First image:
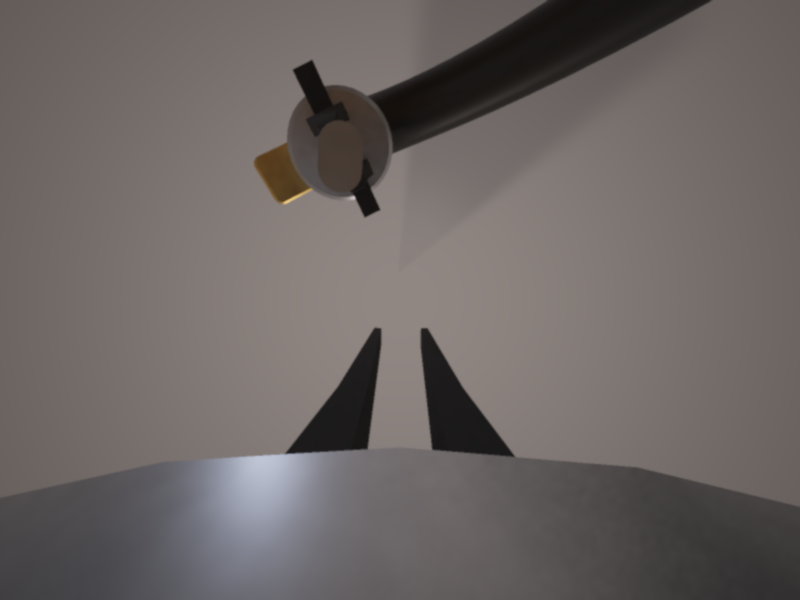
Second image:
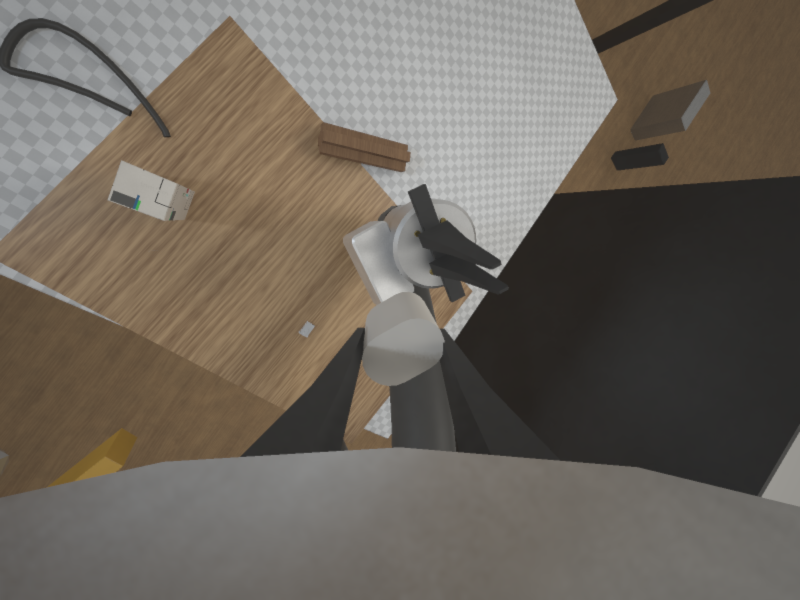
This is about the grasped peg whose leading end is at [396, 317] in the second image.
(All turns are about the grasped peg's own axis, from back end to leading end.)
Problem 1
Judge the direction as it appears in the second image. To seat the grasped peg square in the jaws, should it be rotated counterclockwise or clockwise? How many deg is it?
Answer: clockwise, 30.2°
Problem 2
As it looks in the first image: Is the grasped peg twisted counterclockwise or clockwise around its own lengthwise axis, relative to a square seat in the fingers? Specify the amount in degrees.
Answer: clockwise, 30.2°
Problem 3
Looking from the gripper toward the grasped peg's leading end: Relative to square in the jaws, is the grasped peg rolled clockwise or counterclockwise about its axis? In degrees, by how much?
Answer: counterclockwise, 30.2°
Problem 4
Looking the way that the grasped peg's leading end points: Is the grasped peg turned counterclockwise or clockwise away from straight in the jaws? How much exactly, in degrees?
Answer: counterclockwise, 30.2°
